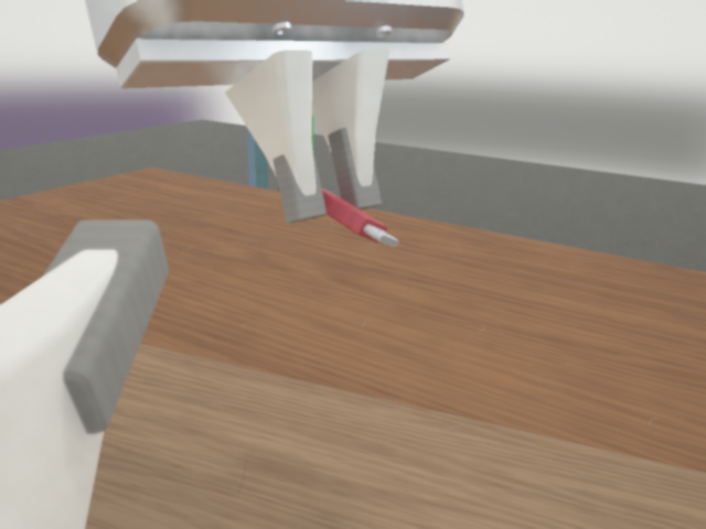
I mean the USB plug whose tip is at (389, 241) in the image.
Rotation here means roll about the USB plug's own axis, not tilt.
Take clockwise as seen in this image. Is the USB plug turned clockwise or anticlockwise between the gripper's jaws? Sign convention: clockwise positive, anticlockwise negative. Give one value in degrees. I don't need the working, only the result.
27
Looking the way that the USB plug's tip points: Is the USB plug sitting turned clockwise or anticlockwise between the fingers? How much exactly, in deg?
27° anticlockwise
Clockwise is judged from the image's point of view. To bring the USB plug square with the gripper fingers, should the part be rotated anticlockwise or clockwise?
anticlockwise
